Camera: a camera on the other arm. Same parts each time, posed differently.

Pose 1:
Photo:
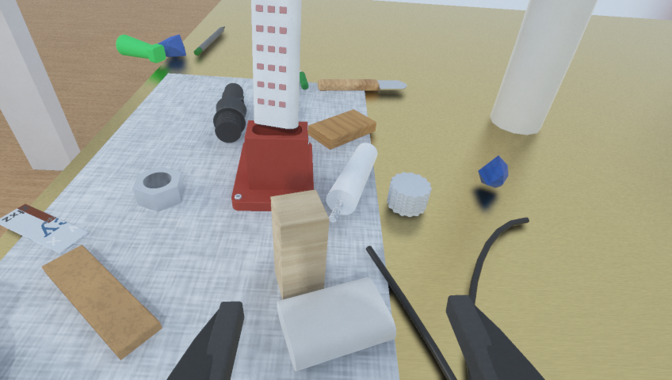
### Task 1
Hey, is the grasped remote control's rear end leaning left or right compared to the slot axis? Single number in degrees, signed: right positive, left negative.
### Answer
2
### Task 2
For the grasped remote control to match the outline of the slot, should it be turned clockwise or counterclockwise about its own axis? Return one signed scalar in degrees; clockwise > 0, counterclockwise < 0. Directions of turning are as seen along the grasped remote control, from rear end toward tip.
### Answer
-23

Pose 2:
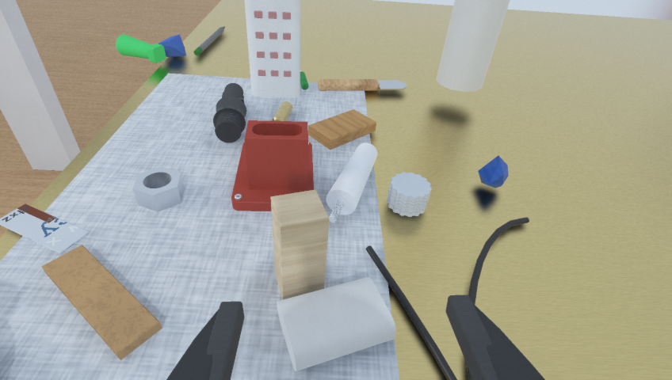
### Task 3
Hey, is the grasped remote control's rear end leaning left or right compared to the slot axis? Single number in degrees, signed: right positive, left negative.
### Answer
0
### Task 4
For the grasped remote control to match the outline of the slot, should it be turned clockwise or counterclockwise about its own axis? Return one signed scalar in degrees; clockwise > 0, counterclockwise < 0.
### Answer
0

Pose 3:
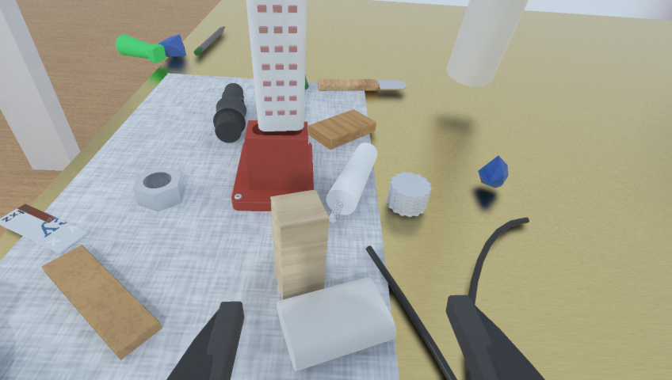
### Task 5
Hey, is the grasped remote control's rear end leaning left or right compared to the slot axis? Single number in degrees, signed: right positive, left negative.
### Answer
0
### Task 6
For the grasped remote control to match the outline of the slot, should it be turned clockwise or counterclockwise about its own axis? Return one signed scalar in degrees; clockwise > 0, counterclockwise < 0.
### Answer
5

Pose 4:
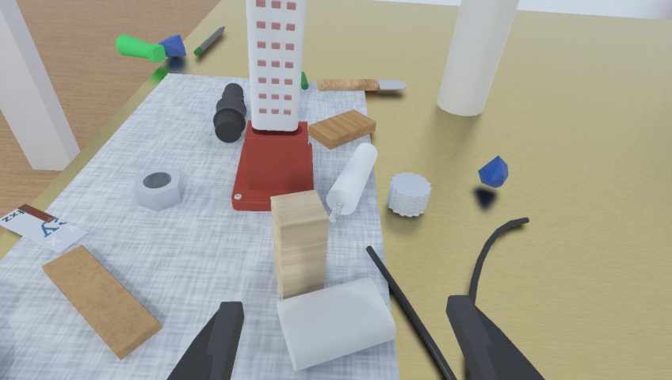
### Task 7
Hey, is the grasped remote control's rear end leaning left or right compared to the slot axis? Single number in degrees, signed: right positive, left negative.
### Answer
2
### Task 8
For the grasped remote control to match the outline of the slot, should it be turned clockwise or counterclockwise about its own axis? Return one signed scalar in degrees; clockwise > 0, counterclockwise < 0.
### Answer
2

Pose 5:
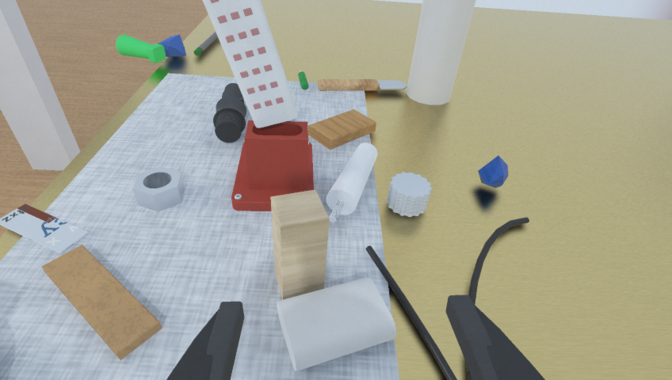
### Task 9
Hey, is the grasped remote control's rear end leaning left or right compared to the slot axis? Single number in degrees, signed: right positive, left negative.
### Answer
-17
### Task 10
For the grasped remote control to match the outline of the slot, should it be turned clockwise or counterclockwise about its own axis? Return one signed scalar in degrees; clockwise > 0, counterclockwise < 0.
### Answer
0

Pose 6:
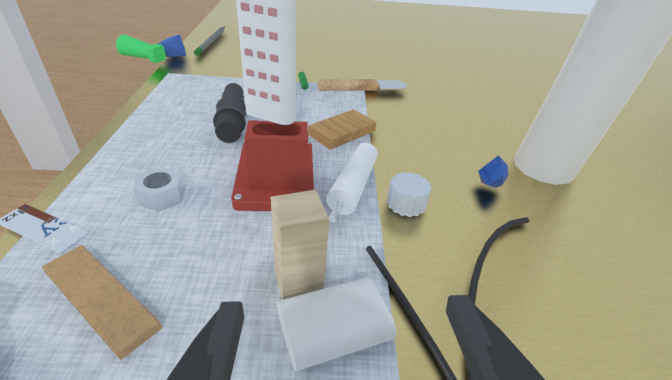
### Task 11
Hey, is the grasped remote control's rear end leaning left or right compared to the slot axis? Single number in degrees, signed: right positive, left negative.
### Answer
0
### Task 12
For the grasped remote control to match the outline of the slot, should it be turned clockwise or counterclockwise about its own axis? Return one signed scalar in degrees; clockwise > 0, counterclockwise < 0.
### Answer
-27

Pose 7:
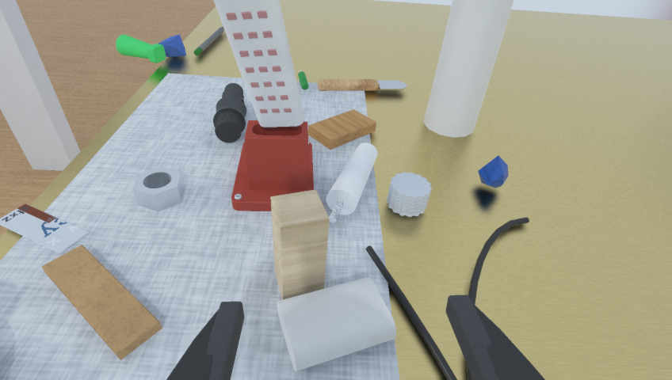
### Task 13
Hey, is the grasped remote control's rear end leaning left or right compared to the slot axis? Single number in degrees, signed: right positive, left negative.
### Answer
-10
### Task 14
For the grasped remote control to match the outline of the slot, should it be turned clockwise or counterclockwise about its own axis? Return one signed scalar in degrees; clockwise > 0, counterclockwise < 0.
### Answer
-6
